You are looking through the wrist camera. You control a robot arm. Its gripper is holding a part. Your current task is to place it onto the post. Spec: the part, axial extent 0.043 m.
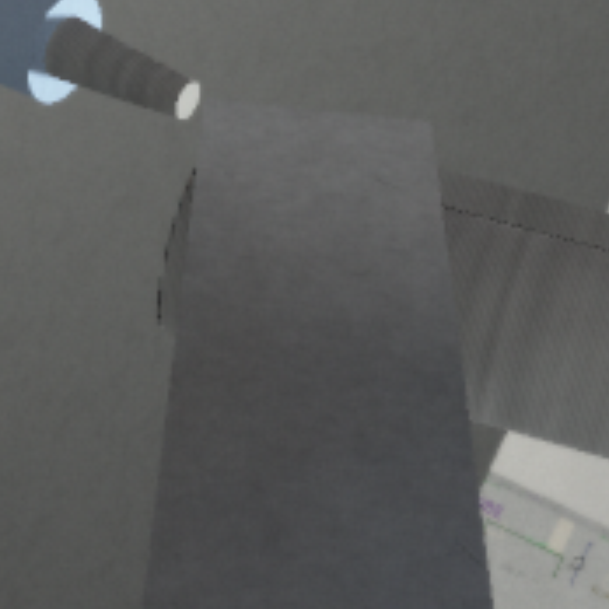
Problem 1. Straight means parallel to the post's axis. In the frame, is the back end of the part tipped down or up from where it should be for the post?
up

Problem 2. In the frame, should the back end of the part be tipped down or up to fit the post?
down

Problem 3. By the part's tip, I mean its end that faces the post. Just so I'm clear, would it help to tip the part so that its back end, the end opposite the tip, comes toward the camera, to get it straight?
Yes

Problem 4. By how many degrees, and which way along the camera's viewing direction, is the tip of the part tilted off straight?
14° toward the camera

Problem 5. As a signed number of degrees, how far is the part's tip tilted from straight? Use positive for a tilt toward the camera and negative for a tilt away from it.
+14°

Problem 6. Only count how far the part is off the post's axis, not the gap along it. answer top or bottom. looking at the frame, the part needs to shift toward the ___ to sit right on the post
top

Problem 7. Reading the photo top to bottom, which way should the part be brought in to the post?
Toward the top
